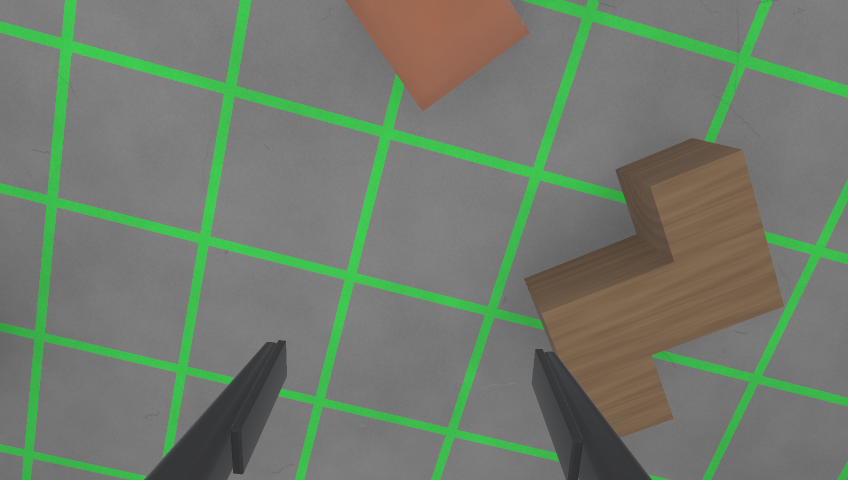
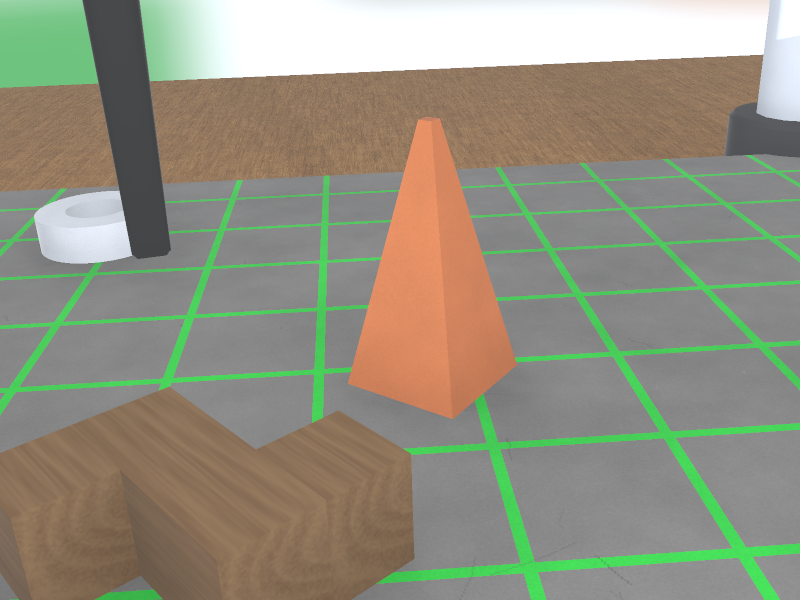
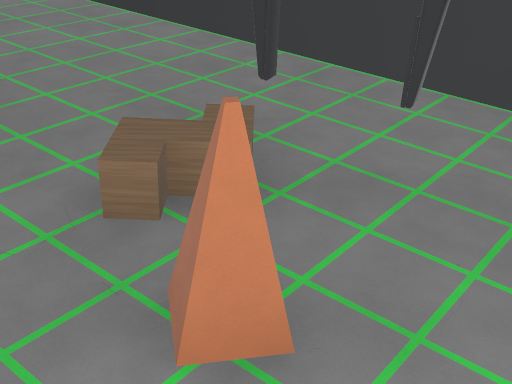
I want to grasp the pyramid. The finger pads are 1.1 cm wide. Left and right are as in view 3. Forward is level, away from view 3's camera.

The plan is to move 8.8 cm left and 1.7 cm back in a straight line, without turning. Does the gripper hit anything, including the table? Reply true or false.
false
